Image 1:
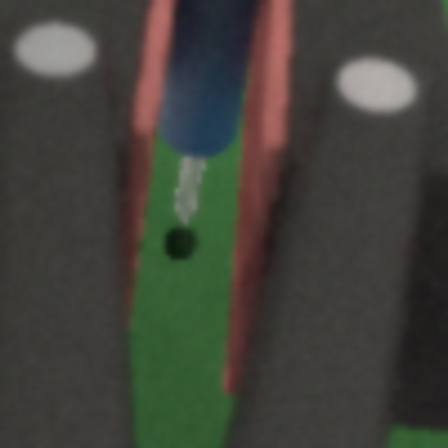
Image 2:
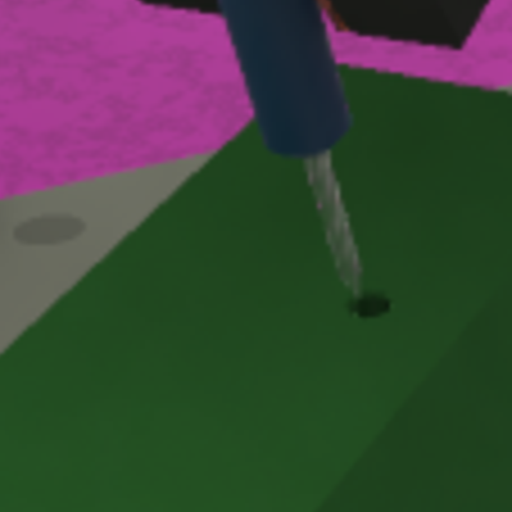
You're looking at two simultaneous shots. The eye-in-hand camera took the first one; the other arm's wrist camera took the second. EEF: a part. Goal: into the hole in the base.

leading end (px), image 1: [183, 221]
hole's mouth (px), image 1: [179, 242]
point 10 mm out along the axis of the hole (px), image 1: [186, 199]
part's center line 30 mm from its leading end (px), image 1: [212, 32]
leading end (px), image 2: [358, 297]
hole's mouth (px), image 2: [370, 303]
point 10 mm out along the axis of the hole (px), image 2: [350, 197]
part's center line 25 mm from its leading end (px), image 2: [278, 32]
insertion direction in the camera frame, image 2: [0.15, 0.77, 0.62]
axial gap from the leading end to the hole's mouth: 1 mm
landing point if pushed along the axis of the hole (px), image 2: [360, 312]
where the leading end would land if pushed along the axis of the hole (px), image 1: [182, 228]
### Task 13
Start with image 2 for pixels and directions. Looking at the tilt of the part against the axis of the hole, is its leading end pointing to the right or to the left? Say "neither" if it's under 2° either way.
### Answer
right
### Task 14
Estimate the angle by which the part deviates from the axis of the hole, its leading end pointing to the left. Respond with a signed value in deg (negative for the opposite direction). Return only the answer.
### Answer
-4.4
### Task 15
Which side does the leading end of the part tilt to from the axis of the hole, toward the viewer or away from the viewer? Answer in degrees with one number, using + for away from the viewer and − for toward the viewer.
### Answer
5.5
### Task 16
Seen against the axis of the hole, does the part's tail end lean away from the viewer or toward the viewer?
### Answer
toward
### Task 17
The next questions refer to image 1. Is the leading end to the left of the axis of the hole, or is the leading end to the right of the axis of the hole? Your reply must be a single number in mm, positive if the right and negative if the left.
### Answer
0
